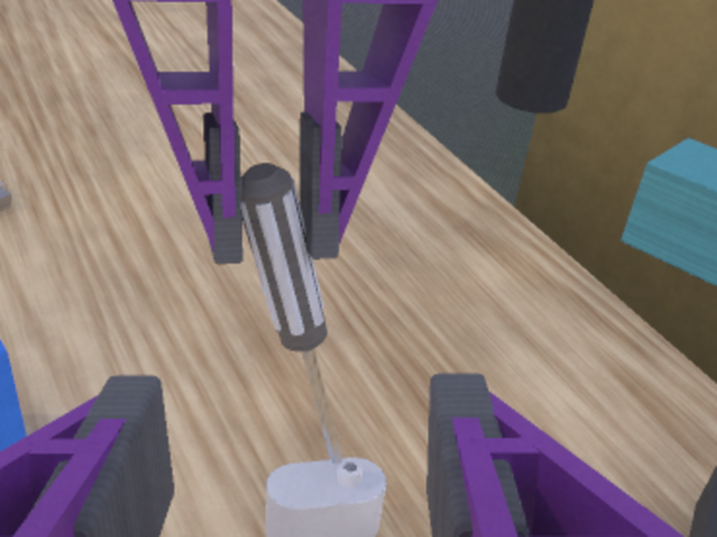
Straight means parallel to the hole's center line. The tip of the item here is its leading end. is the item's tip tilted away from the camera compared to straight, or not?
yes

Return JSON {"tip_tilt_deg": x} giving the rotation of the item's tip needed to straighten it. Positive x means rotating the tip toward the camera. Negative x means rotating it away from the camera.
{"tip_tilt_deg": 4}

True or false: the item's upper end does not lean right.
true

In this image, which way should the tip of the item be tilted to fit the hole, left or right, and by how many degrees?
Left, 14 degrees

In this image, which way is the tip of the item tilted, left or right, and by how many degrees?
Right, 14 degrees

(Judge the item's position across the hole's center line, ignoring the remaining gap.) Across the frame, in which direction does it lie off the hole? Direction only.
left
